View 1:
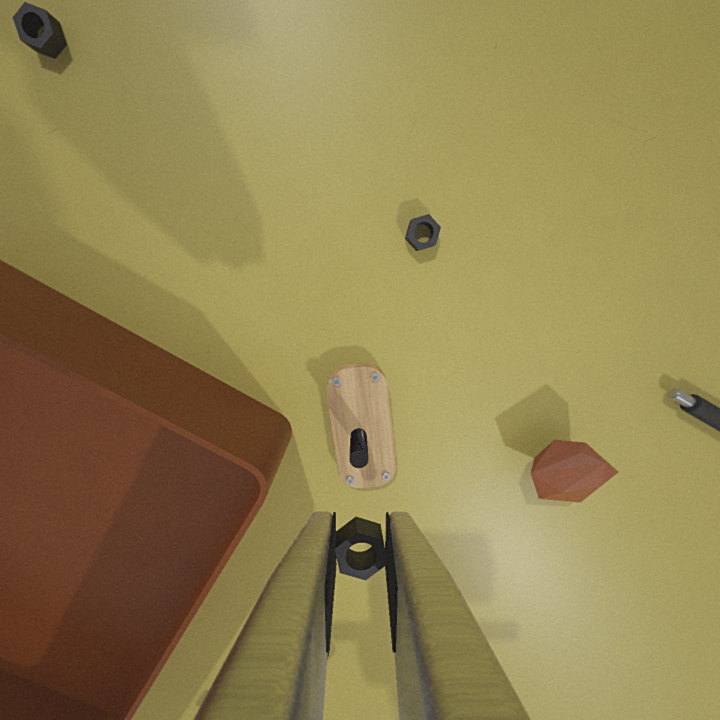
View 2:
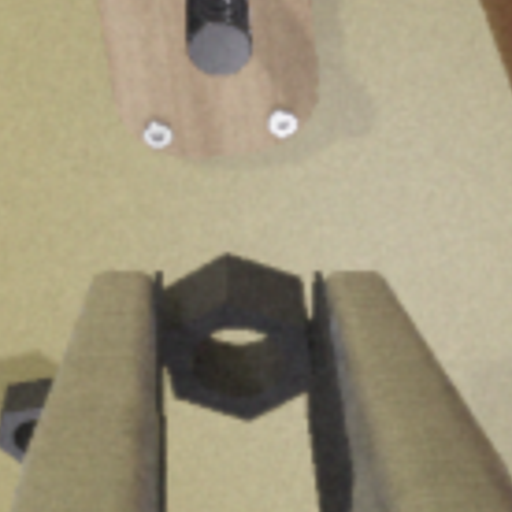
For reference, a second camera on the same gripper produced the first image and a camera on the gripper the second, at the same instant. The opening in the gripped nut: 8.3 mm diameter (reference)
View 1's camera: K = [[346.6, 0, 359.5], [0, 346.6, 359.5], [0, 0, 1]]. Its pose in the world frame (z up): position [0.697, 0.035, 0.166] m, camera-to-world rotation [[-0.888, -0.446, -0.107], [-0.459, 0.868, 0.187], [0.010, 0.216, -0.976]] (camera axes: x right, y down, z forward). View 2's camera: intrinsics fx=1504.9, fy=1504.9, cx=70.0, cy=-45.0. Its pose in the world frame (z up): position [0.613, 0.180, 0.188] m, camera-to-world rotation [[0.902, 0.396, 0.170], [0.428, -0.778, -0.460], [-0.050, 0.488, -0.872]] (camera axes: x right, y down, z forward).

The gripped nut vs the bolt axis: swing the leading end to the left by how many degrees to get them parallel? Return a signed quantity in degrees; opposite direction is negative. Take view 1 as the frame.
-3
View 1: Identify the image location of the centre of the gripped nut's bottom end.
(359, 538)
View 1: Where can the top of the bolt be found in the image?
(358, 460)
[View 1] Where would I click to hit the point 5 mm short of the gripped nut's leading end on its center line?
(361, 551)
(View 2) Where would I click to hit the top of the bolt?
(220, 50)
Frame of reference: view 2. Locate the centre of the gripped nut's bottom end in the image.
(237, 310)
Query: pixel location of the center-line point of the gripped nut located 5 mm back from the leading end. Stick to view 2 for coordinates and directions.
(237, 349)
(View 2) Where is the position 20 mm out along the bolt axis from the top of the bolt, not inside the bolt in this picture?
(226, 152)
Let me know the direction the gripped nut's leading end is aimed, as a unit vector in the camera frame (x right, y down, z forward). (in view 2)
[0.09, -0.51, 0.86]
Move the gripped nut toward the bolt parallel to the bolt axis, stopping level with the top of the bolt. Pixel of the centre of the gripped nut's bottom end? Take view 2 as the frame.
(220, 50)
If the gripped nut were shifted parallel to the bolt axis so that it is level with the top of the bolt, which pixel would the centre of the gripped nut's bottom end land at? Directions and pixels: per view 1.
(358, 460)
